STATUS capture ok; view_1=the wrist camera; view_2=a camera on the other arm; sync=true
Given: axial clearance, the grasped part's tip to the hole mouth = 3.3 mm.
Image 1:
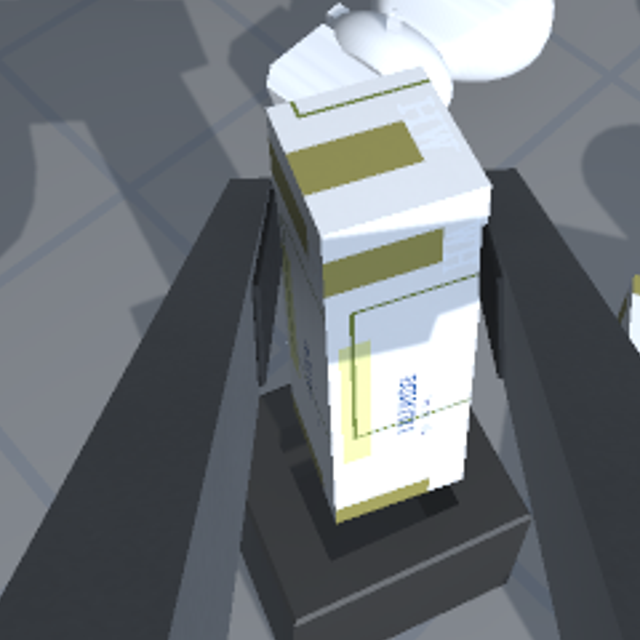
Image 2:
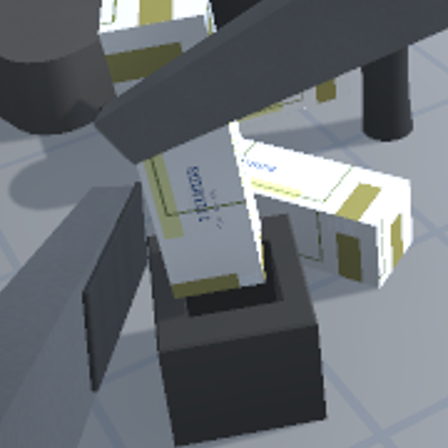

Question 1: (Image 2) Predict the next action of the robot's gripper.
Tilt the grasped part's top 4.7 degrees right, pivoting on its leading end. Turn it 4.9 degrees counterclockwise, as seen from its top. Shift the grasped part 1.8 mm right and 2.3 mm toward the camera. Then slide it straight in.
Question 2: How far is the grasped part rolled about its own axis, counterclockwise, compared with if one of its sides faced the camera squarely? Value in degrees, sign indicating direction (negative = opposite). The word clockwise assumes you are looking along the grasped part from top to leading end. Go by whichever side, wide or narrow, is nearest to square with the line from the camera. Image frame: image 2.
-7.9
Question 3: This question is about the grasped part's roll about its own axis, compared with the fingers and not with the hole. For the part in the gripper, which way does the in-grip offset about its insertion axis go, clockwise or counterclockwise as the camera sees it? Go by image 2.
counterclockwise
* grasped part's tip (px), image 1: x=375, y=441
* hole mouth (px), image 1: x=365, y=467
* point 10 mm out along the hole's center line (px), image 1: x=368, y=438
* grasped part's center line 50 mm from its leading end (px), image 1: x=374, y=235
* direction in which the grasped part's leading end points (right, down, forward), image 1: [0.04, 0.73, 0.69]
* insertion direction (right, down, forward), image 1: [-0.01, 0.68, 0.73]
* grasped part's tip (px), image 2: x=218, y=259
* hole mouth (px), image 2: x=229, y=277
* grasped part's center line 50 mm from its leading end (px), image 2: x=170, y=69
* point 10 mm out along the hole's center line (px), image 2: x=224, y=241
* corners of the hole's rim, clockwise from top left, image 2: x=178, y=255, x=269, y=239, x=284, y=300, x=186, y=318
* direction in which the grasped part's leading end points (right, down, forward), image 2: [0.16, 0.84, 0.52]
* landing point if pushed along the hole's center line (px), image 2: x=220, y=271
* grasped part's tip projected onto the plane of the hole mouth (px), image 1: x=374, y=451
